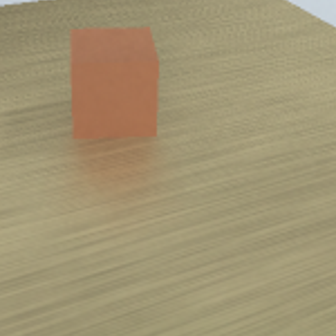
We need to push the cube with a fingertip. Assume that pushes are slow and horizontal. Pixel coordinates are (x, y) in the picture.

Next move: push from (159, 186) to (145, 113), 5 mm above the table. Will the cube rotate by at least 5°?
Yes.
